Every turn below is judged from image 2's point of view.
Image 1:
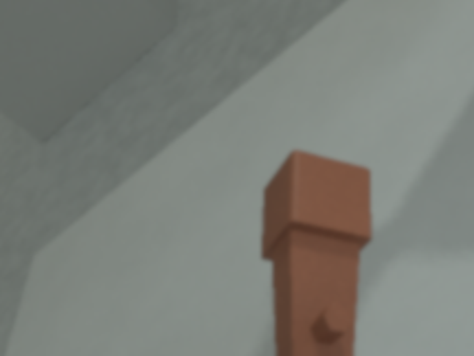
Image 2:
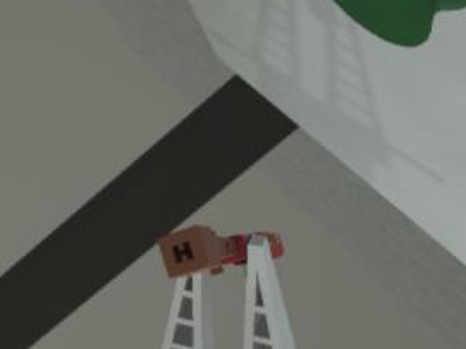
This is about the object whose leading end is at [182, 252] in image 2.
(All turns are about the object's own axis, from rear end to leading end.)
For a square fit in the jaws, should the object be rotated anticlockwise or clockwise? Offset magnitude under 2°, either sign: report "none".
Clockwise

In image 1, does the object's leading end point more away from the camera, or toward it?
Away
